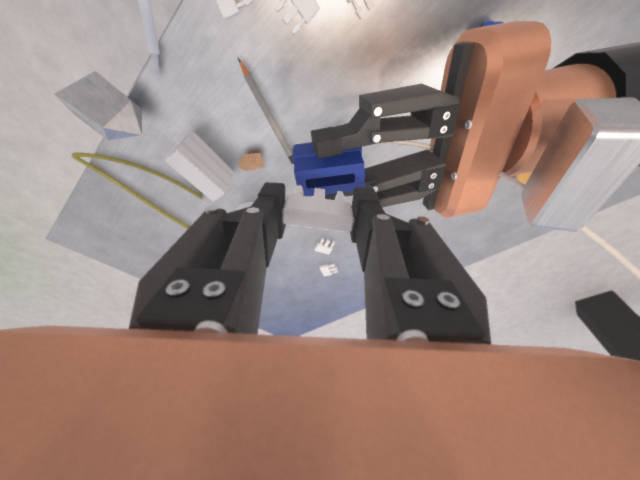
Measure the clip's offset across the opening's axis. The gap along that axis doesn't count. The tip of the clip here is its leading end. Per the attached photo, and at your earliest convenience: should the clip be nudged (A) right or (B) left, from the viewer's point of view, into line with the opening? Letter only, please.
A
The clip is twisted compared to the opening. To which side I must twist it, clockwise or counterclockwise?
Counterclockwise
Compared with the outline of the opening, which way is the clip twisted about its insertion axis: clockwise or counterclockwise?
It's twisted clockwise.
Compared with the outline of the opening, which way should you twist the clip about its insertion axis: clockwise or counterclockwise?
Twist it counterclockwise.
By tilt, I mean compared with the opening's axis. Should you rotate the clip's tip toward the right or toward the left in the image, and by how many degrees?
Toward the left, 2°
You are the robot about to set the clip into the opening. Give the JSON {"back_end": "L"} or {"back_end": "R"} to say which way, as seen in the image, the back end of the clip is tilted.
{"back_end": "L"}
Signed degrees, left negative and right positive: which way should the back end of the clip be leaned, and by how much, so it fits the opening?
+2°
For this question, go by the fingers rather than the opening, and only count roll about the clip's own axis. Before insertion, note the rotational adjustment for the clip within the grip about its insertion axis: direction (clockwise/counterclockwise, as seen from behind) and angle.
Counterclockwise, 5°
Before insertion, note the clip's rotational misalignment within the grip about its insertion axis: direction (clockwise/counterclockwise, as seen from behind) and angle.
Clockwise, 5°
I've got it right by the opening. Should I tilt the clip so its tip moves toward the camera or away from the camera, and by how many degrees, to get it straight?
Tip toward the camera, 10°
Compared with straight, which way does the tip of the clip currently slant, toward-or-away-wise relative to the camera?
Away from the camera
